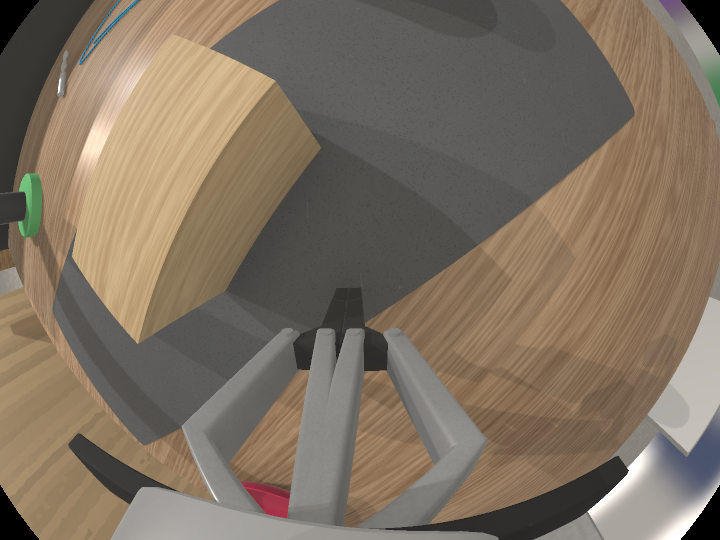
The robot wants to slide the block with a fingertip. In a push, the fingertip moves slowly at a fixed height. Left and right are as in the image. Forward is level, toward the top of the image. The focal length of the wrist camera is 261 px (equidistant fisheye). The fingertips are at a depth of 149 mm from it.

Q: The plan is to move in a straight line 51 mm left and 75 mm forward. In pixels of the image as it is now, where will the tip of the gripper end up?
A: (260, 169)

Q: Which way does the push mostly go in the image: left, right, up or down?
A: up

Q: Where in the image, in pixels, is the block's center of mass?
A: (193, 190)

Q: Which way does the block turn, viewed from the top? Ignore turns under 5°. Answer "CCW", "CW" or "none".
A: CCW
